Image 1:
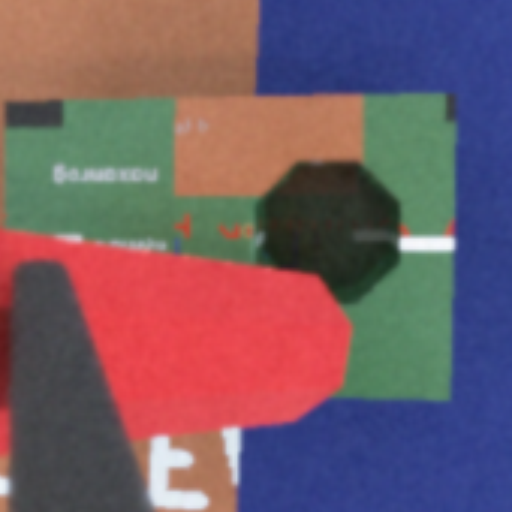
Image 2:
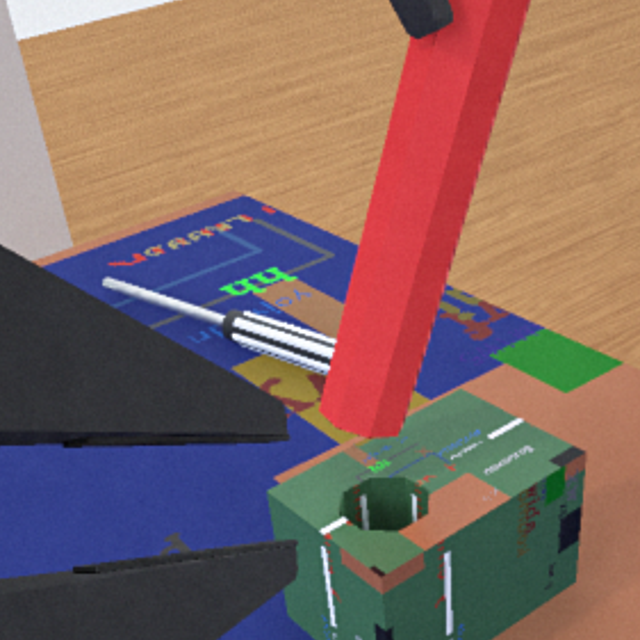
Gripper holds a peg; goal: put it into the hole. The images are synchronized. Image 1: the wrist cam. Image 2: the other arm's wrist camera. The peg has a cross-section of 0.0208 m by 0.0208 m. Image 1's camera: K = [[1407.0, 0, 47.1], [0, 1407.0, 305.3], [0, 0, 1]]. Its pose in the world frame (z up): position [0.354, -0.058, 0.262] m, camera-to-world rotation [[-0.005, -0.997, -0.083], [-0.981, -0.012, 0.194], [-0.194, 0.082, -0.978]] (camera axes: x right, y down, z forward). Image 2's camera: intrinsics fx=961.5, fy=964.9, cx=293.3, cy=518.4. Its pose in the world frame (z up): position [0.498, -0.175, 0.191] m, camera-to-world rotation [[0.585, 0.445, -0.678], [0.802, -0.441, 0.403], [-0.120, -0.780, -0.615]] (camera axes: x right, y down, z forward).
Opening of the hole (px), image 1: (326, 233)
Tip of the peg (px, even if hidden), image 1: (278, 343)
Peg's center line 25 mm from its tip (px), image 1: (208, 342)
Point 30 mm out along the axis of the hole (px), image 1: (326, 240)
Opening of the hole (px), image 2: (384, 502)
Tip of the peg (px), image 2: (361, 418)
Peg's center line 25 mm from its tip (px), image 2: (386, 325)
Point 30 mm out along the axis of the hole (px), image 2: (376, 398)
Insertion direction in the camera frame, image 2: [0.12, 0.78, 0.61]
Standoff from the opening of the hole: 14.7 mm
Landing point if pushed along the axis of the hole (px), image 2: (365, 465)
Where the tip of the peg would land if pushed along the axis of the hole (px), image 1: (281, 333)
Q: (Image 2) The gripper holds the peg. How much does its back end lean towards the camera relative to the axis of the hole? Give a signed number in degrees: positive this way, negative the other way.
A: -7
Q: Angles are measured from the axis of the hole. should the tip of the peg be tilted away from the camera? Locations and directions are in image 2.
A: yes
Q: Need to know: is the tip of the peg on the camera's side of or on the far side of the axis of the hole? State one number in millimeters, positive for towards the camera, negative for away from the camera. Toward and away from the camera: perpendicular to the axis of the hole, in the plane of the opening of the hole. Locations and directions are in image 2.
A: -16.2
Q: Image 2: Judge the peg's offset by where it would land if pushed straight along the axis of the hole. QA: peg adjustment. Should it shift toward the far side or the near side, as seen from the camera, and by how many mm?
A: Near side, 16.2 mm
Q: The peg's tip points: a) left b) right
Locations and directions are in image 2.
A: a
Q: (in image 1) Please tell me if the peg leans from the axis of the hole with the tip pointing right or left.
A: Right
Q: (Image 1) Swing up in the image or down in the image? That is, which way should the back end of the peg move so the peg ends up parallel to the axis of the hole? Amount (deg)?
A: 6 degrees down
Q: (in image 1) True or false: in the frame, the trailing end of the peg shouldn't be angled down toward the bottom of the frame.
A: False
